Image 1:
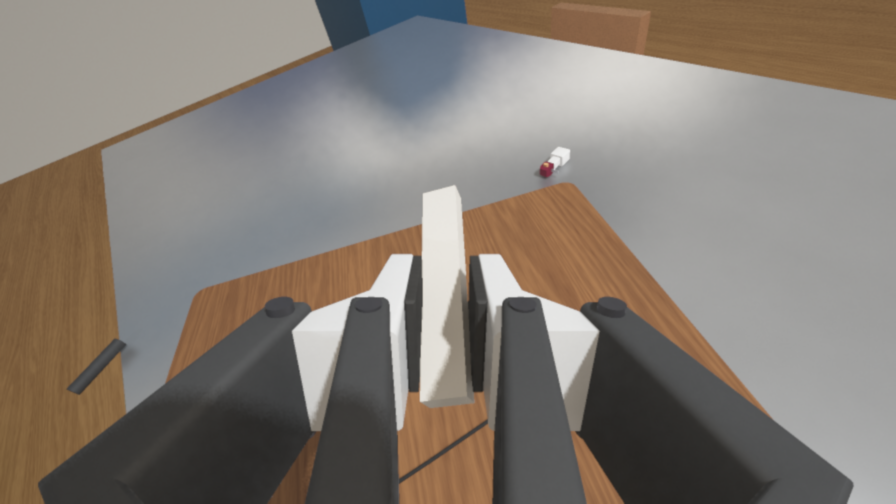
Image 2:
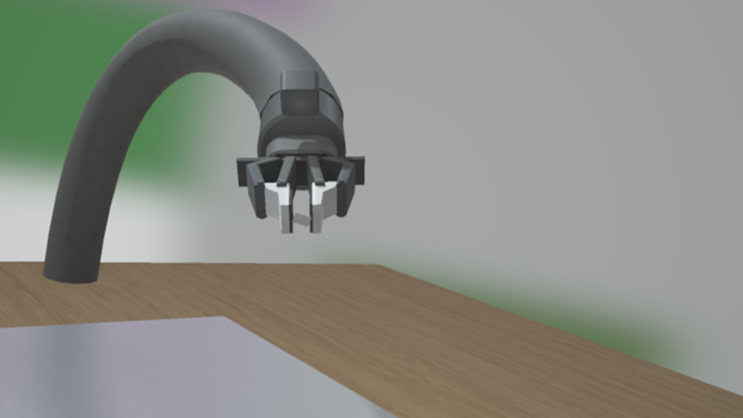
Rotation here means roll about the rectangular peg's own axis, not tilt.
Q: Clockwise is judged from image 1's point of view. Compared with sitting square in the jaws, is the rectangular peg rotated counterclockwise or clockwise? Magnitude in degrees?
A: Counterclockwise, 19°
